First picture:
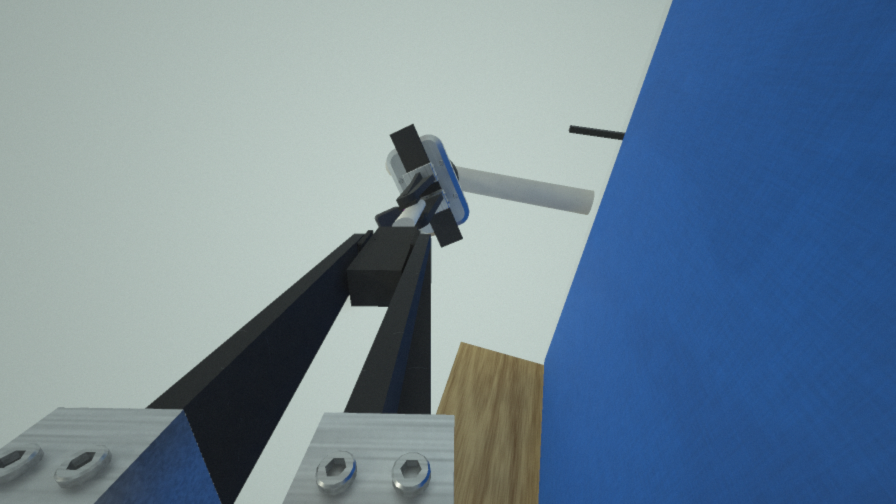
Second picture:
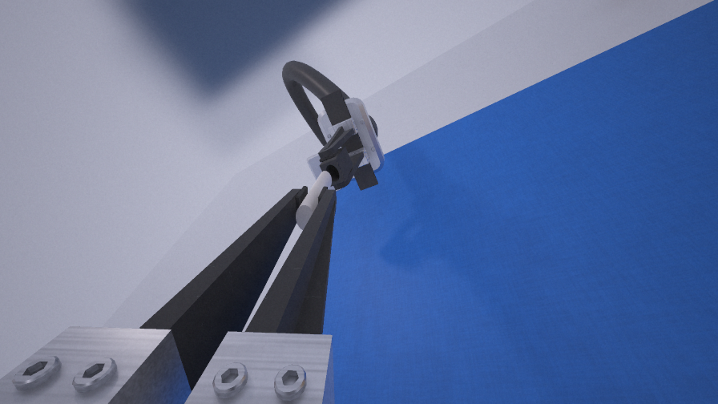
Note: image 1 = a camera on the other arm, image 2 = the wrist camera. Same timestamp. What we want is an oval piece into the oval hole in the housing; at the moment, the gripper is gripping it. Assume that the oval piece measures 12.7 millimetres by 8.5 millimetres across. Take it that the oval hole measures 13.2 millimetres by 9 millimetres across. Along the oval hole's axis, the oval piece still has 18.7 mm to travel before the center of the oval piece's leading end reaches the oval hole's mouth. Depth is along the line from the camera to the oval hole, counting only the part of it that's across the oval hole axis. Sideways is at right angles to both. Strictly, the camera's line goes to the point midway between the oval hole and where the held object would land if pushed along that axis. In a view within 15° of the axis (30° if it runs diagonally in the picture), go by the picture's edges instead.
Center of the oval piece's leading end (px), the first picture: (403, 226)
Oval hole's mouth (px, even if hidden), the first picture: (399, 240)
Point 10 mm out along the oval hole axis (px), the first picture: (402, 233)
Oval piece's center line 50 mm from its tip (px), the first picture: (415, 208)
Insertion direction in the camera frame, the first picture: [-0.03, 0.37, -0.93]
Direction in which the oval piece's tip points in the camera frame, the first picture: [-0.03, 0.31, -0.95]
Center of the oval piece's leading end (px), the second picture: (325, 180)
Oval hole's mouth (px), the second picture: (332, 173)
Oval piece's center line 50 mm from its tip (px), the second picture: (309, 209)
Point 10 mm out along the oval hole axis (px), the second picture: (329, 177)
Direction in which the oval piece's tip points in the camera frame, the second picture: [0.03, -0.36, 0.93]
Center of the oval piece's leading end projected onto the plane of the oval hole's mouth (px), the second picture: (330, 172)
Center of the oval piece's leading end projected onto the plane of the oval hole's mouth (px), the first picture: (396, 238)
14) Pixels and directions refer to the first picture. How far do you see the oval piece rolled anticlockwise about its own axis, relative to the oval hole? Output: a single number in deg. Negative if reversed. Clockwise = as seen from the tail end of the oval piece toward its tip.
-23
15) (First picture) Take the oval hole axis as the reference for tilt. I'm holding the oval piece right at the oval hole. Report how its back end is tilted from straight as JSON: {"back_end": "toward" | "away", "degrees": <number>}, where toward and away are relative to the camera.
{"back_end": "away", "degrees": 3}
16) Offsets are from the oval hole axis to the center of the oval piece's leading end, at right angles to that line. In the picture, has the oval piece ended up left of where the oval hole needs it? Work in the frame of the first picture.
Yes
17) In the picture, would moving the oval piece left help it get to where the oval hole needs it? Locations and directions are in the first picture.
No
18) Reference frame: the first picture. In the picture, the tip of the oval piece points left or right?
left
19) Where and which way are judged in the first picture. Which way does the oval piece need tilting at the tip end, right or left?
Right
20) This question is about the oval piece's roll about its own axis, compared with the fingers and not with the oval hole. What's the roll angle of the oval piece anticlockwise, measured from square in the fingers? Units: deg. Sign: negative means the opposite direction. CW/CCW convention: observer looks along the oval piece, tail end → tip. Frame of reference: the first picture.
0
